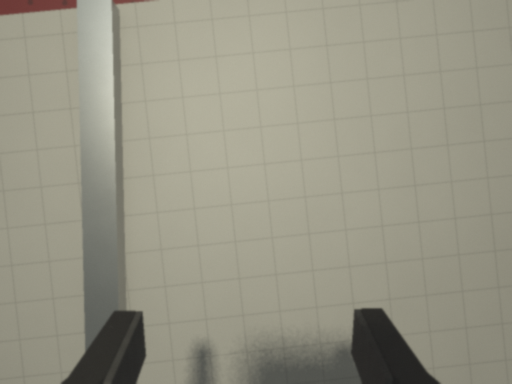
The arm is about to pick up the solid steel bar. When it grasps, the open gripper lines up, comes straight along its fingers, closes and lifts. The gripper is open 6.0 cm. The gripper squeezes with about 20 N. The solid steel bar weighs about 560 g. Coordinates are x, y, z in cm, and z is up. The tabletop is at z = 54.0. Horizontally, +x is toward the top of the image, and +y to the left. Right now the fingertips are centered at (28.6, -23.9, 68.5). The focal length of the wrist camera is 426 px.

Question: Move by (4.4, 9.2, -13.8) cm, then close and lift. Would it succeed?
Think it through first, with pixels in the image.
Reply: Open fingertips: (47, 184) and (146, 184)
Their height above the table: 0.7 cm
Way in: clear.
The fingers overlap it by 1.1 cm from their tips.
Width at the pads: 1.9 cm
Once gripped, the pads press on it head-on.
Weight: about 560 g
Center of mass: (103, 189)
The pads can hold that.
Answer: Yes
